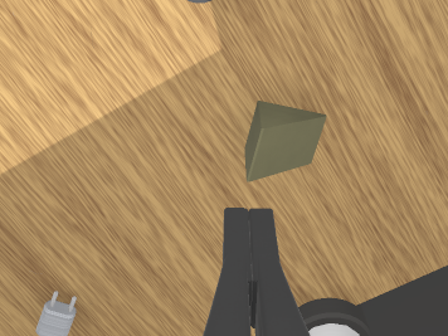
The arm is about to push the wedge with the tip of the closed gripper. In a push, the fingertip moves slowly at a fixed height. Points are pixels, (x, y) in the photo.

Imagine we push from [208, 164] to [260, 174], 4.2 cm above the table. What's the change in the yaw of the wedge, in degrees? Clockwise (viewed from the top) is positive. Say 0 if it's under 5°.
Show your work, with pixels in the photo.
In the photo, it goes mostly right.
The center of mass is at [276, 139]. Projected to the push's height, it's at [279, 155].
The push's line passes below the center of mass.
Pushing right, below the center of mass, turns it counterclockwise.
Answer: -24
